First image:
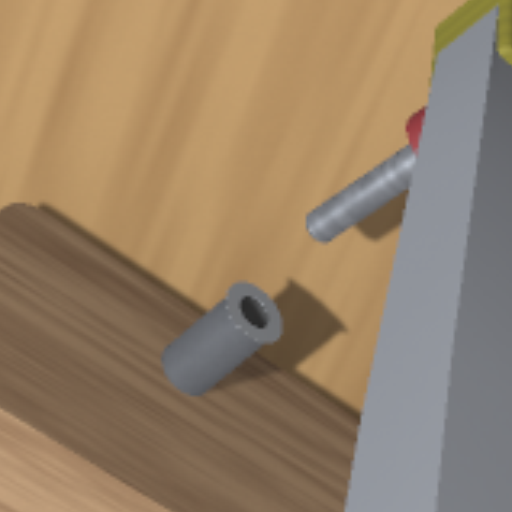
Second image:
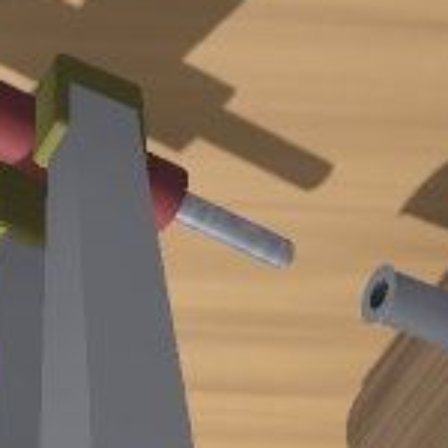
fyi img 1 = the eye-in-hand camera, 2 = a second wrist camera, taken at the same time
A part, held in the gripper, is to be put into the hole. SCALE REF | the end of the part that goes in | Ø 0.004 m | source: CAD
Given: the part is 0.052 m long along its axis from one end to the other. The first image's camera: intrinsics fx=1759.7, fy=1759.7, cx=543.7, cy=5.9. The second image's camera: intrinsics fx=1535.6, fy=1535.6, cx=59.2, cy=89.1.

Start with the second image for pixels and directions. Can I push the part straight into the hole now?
No. Tilt the part's rear end 5° down in the image and 3° away from the camera, pivoting on its tip. Shift the part 3.5 mm towards the camera. Then slide it straight in.
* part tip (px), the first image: x=314, y=230
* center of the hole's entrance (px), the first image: x=254, y=312
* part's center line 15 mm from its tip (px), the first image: x=413, y=163
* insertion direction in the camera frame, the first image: [-0.70, 0.60, 0.39]
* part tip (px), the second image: x=288, y=256
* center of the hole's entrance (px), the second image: x=378, y=294
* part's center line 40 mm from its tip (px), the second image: x=15, y=127
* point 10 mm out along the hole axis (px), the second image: x=310, y=268
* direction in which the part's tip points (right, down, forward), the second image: [0.86, 0.42, 0.28]
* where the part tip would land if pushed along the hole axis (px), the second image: x=368, y=286
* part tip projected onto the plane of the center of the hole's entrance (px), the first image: x=247, y=286

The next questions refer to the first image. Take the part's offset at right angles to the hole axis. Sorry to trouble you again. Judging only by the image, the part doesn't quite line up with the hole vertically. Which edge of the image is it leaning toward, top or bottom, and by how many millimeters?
Top, 2.8 mm

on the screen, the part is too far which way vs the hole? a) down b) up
b
